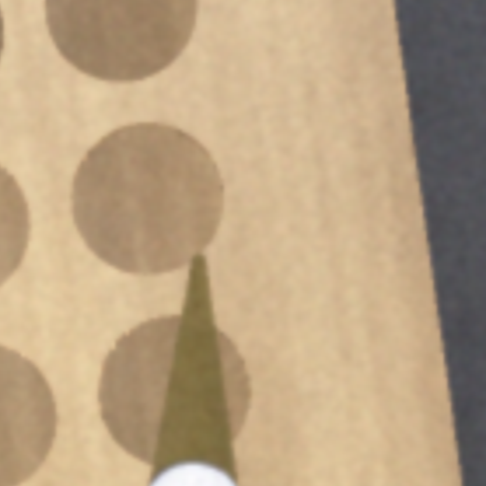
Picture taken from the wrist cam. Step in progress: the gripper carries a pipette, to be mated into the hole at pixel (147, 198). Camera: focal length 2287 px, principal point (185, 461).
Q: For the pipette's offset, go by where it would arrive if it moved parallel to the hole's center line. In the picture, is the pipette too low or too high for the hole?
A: It's too low in the picture.
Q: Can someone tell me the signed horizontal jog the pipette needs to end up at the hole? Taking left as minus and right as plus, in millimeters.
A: -3.7 mm
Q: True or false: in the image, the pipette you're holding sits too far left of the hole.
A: False
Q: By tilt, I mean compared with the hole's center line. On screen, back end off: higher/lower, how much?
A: Lower, 29°
